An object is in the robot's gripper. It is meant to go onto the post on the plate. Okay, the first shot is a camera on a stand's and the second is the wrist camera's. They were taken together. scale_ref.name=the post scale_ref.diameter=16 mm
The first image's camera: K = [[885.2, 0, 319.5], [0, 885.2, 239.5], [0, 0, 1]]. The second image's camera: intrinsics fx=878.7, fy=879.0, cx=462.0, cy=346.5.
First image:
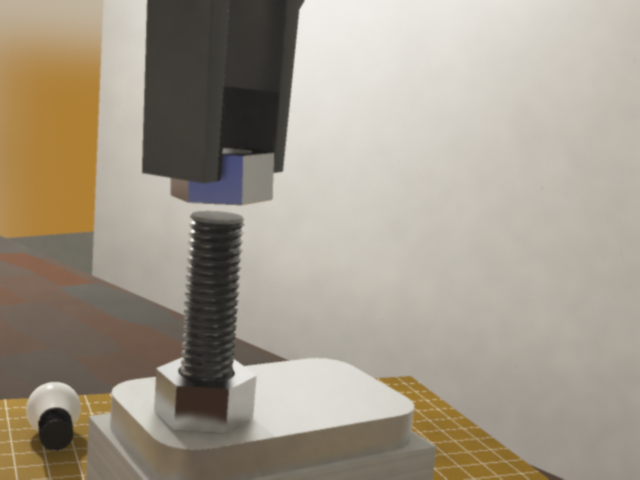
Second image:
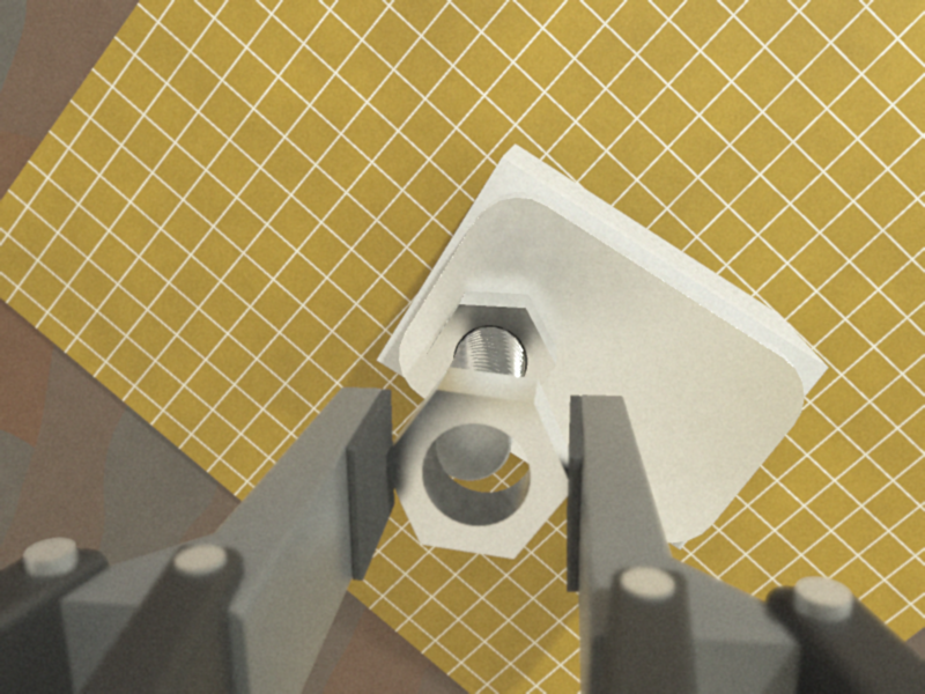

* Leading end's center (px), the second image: (485, 445)
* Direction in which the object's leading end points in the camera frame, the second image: [0.13, -0.23, 0.96]
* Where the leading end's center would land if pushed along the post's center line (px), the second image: (487, 435)
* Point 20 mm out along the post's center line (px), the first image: (222, 145)
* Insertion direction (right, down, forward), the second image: [0.11, -0.28, 0.95]
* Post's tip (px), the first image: (217, 215)
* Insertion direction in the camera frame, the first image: [-0.09, 0.98, 0.19]
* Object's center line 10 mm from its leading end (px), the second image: (478, 467)
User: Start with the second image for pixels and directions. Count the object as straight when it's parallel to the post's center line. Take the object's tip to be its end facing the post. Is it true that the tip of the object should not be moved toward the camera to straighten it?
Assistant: No
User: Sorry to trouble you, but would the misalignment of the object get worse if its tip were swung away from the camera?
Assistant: Yes
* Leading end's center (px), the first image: (221, 198)
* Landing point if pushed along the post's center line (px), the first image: (220, 213)
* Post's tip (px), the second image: (467, 440)
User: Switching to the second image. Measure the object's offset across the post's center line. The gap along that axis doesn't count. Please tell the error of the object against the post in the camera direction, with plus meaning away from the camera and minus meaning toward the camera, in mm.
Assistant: -2.0 mm
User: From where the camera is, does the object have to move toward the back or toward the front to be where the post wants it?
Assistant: back
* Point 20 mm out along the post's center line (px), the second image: (453, 490)
